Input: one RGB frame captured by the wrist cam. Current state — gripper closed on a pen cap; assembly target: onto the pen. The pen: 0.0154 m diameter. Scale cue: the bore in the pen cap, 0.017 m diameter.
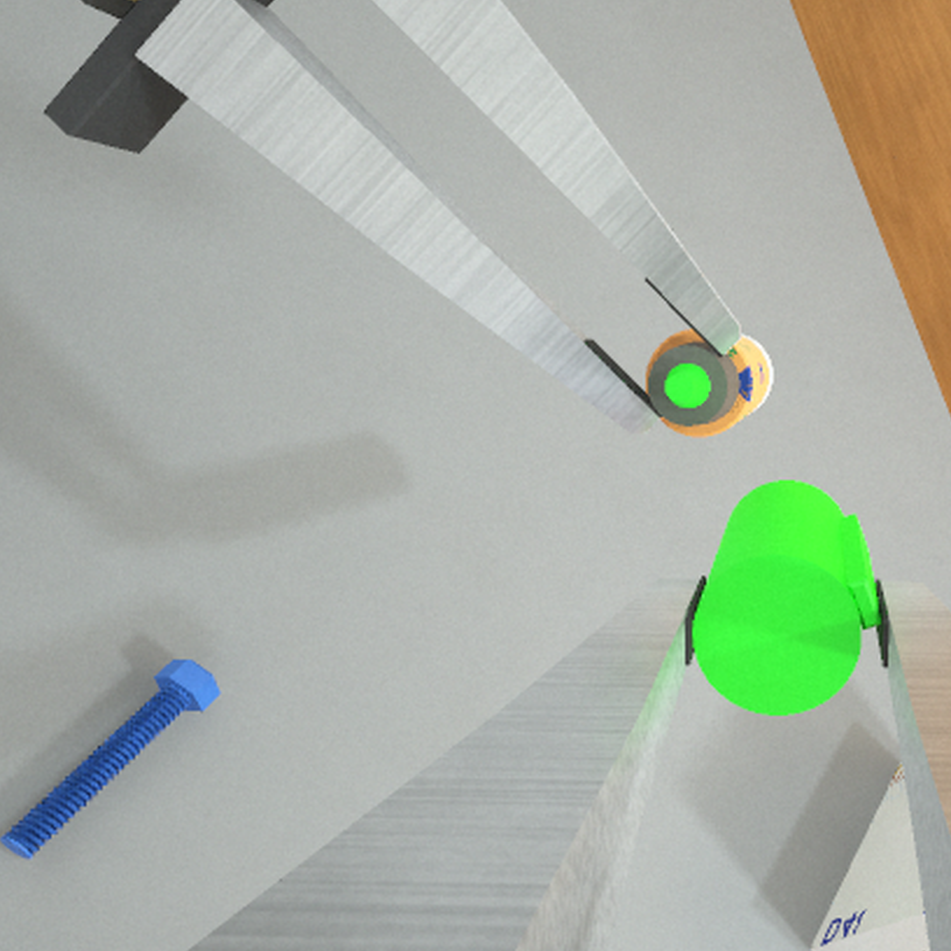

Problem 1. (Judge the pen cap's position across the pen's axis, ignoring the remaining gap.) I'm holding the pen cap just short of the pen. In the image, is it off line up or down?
down
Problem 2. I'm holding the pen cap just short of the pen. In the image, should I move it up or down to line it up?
up
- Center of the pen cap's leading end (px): [787, 540]
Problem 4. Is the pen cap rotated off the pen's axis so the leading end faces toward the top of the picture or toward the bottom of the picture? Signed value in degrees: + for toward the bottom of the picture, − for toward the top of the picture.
-4
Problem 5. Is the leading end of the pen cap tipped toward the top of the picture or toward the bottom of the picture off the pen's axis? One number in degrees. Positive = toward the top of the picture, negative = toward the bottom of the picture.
4
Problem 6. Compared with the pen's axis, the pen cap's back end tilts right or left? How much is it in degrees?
1° right
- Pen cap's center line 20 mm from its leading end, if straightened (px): [780, 566]
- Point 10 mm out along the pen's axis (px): [669, 390]
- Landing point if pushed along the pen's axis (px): [787, 539]
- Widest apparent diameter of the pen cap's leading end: 124 px
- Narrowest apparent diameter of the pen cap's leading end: 120 px
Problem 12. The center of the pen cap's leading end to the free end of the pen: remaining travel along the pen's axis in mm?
Unclear from nearly end-on: probably 0 to 8 mm. A side view would settle it.
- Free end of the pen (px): [679, 388]
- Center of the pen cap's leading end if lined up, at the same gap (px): [678, 388]
